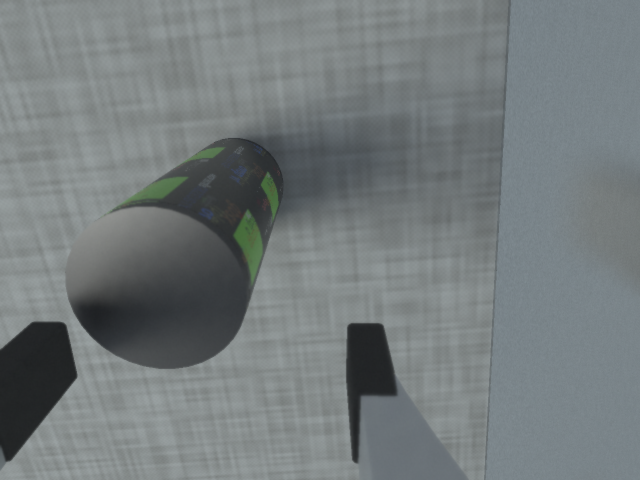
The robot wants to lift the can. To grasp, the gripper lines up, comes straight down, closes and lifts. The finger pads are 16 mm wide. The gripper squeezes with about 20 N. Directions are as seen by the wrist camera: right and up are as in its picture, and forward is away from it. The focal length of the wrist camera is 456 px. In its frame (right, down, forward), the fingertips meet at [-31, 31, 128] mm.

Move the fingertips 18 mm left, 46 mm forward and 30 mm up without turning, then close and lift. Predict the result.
It's held firmly, and lifts cleanly.

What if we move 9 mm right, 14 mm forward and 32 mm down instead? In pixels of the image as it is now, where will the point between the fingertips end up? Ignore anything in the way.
[249, 442]

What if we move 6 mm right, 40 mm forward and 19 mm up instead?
[252, 272]
